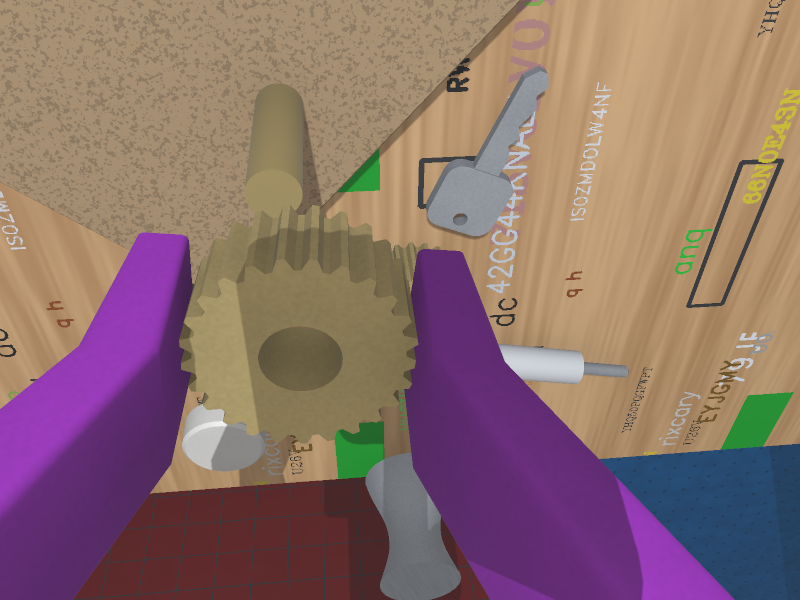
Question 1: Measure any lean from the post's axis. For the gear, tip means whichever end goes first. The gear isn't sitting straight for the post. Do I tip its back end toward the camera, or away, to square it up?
Away
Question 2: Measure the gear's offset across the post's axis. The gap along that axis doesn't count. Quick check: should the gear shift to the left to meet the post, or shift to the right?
It should shift to the left.
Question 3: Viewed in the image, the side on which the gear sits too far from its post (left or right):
Right
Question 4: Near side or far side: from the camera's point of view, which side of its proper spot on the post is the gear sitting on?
Near side
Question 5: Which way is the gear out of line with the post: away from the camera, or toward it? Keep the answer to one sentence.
It is out of line toward the camera.
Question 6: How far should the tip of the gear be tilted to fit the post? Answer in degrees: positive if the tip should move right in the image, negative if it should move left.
-2°
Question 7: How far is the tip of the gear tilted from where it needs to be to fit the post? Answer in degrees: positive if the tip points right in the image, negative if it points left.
+2°
